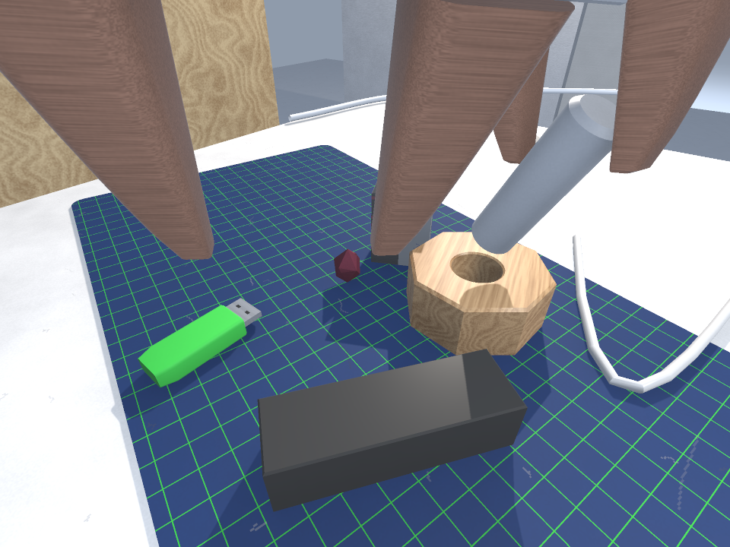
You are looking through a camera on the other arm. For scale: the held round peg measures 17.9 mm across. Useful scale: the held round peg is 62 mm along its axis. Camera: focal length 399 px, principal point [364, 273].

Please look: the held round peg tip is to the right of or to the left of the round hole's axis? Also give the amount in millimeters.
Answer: Right, 3 mm

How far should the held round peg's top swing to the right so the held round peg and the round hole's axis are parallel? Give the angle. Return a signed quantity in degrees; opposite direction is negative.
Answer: -21

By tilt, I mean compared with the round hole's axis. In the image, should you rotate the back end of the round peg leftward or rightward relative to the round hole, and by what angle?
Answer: Leftward, 21°

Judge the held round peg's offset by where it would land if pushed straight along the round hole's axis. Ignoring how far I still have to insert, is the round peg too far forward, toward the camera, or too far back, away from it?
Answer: It's too far back.

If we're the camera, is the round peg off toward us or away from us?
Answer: away from us

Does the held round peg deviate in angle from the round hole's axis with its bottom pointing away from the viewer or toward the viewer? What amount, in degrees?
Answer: Away, 18°

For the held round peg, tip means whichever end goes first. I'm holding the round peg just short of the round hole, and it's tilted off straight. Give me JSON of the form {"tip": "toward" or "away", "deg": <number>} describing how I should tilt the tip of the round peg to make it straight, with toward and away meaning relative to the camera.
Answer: {"tip": "toward", "deg": 18}
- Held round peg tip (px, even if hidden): [489, 237]
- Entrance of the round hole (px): [477, 266]
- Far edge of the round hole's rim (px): [479, 253]
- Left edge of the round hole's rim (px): [451, 261]
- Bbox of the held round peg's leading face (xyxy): [474, 223, 505, 252]
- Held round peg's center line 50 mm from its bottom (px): [574, 143]
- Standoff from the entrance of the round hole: 12 mm
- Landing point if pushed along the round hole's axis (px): [484, 262]
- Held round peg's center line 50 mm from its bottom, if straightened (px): [517, 106]
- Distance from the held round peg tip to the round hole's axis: 5 mm
